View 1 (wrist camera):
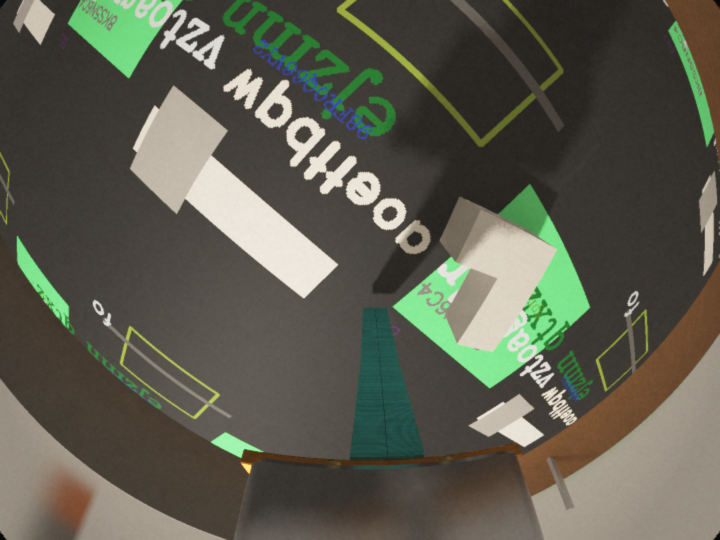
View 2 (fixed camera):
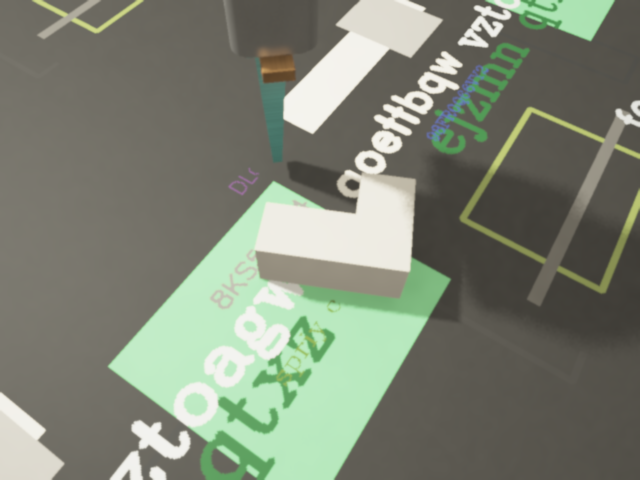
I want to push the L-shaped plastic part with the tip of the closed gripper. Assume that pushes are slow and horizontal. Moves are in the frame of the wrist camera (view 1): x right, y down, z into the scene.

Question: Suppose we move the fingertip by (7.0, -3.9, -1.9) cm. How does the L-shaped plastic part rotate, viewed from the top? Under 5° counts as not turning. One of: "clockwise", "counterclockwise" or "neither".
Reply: clockwise
